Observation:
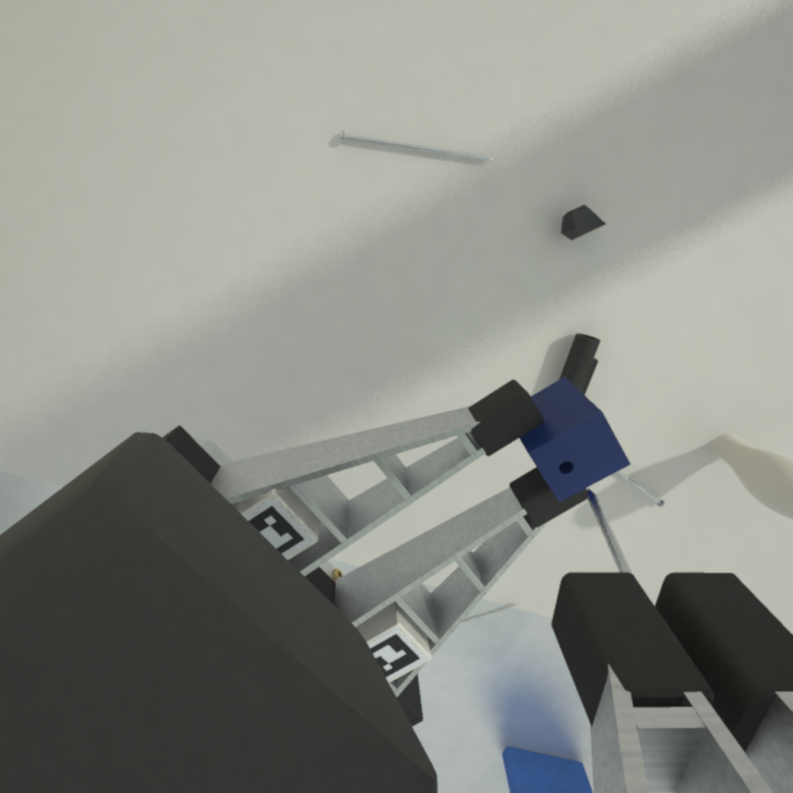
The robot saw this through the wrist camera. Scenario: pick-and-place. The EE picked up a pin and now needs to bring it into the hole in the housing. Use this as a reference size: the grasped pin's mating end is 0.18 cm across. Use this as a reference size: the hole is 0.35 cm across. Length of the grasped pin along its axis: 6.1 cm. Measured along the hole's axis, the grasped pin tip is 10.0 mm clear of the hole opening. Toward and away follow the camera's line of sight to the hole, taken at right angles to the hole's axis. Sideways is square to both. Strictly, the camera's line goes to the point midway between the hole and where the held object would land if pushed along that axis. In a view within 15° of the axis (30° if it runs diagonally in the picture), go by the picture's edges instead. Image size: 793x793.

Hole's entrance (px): [566, 467]
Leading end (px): [588, 488]
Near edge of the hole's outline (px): [562, 462]
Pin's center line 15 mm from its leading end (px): [609, 536]
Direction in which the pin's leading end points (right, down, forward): [0.15, -0.37, 0.92]
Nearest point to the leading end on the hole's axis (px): [584, 493]
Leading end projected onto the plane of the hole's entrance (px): [569, 463]
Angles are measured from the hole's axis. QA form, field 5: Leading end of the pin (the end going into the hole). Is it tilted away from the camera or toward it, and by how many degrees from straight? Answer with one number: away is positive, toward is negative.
7°
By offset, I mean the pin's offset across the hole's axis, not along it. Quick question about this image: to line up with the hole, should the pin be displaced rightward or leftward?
It should be displaced leftward.
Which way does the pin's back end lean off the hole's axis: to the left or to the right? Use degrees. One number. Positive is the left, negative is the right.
7
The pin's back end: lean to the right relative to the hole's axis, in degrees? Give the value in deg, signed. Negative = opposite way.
-7
